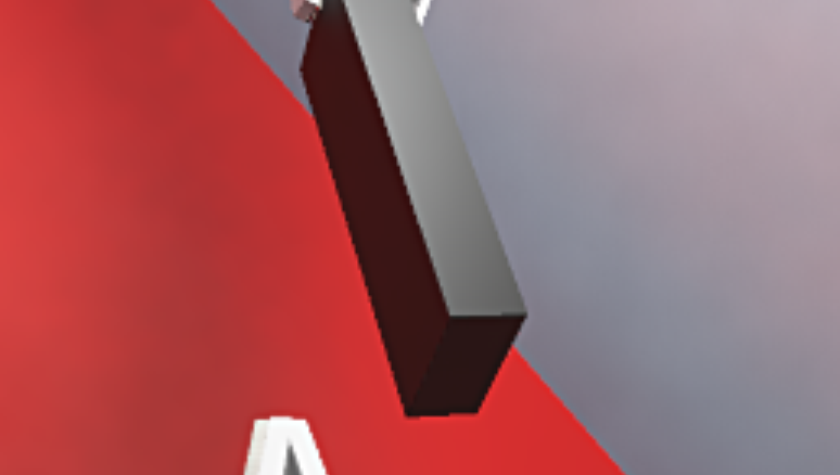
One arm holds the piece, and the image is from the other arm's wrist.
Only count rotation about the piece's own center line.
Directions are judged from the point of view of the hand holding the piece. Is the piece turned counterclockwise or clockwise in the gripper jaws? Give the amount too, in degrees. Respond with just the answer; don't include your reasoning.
clockwise, 17°
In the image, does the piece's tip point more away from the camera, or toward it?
toward
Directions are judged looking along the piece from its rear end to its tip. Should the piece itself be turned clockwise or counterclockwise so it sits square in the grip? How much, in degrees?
counterclockwise, 17°
